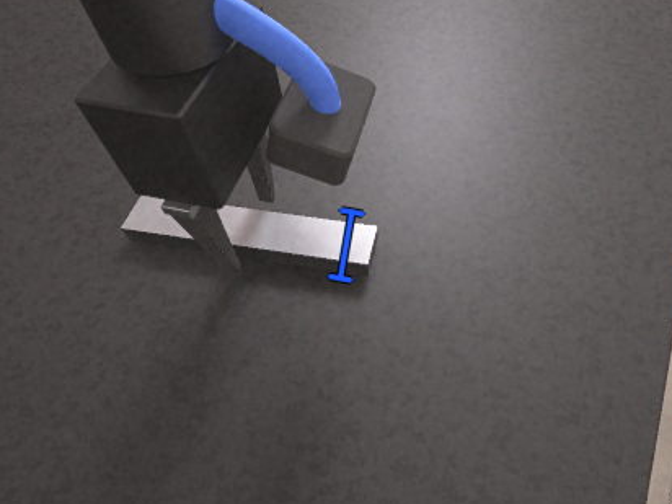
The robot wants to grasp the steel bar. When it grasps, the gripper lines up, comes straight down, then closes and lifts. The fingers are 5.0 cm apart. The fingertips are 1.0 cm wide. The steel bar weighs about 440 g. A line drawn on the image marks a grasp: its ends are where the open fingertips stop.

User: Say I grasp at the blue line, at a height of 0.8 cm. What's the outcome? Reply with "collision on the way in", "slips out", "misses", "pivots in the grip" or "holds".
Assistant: pivots in the grip
